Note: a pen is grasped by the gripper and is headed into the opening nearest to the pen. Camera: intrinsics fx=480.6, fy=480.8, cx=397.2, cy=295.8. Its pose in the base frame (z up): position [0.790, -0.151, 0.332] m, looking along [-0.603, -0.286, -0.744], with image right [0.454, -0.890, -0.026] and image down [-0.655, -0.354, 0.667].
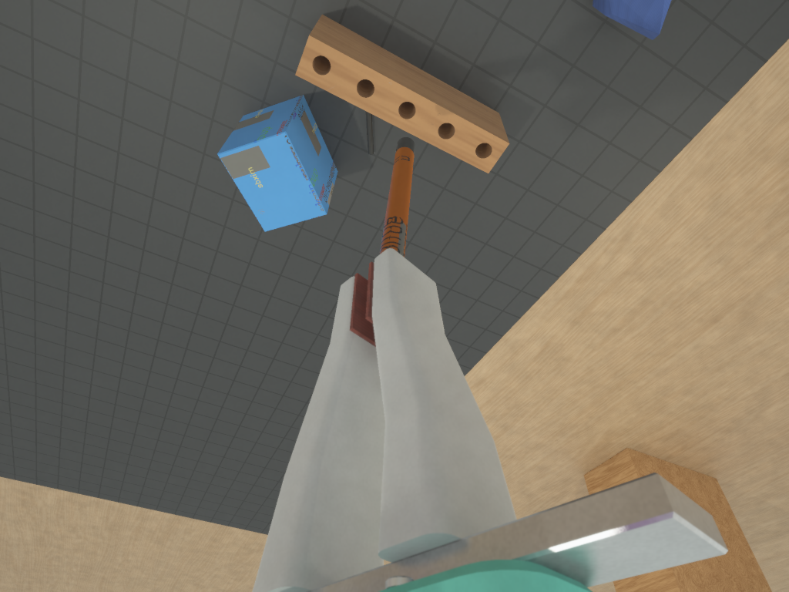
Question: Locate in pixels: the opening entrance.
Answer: x=407, y=110
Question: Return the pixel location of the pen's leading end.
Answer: x=406, y=145
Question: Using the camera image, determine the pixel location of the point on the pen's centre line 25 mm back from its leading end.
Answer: x=403, y=167
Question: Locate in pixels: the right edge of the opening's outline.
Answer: x=415, y=110
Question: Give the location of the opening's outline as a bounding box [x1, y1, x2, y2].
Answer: [398, 101, 415, 119]
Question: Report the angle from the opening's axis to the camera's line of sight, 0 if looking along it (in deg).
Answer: 21
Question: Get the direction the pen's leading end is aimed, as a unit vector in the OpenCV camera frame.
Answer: [0.07, -0.67, 0.74]
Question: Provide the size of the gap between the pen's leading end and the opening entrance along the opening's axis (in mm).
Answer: 43.3
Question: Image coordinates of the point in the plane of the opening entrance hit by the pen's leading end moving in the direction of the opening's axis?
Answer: x=407, y=113
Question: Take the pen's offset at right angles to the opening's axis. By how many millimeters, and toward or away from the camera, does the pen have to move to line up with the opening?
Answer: 1.6 mm toward the camera.
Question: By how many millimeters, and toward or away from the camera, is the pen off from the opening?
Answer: 1.6 mm away from the camera.
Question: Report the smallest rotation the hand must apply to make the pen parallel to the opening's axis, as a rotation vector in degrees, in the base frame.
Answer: [2, 1, 0]
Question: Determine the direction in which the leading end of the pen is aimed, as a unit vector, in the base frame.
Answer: [0.02, -0.04, -1.00]
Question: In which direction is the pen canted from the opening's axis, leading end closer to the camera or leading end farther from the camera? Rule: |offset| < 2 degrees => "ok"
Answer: ok
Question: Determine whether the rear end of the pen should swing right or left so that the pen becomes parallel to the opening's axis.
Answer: Right
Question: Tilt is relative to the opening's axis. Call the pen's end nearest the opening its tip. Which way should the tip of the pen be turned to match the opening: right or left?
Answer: Left
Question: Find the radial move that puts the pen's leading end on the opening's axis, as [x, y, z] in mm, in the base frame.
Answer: [1.4, 0.7, 0.0]
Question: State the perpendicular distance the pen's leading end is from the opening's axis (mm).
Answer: 1.6
